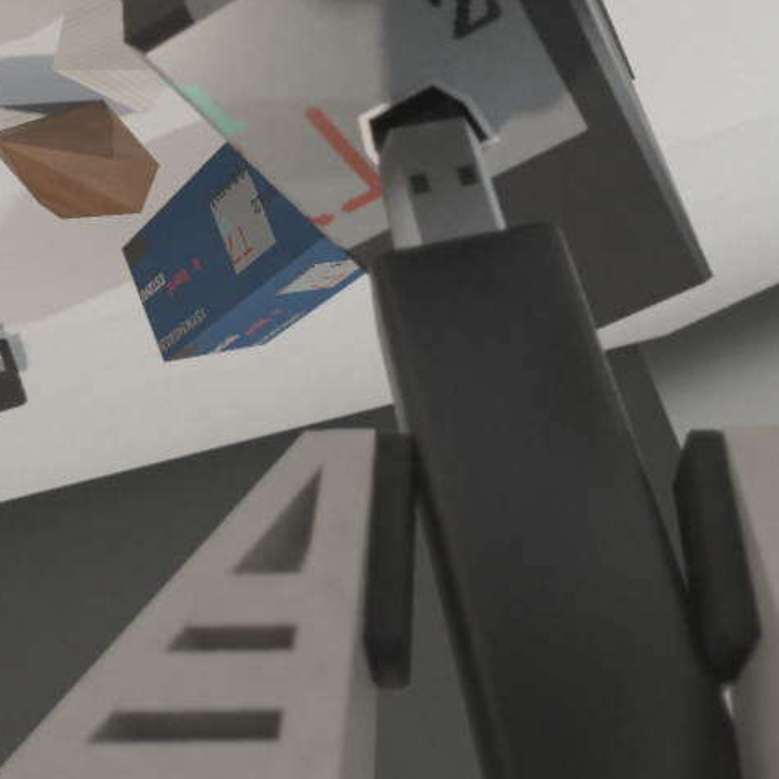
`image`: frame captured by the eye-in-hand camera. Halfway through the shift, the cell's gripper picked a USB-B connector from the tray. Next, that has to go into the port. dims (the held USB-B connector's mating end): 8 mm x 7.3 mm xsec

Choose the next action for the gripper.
Swing the USB-B connector's back end 5° towards the camera, pivoting on its leading end. Roll it 26° counterclockwise, as seen from its back end. Shift the USB-B connector 0.8 mm towards the camera. Then guide it straight in.

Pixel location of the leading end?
(427, 153)

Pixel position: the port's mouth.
(423, 132)

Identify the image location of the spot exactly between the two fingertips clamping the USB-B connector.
(546, 456)

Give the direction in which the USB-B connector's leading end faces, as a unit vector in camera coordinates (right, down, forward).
[-0.25, -0.87, 0.42]

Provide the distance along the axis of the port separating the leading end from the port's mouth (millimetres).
1.5 mm

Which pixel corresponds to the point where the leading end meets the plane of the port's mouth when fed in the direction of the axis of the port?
(424, 140)
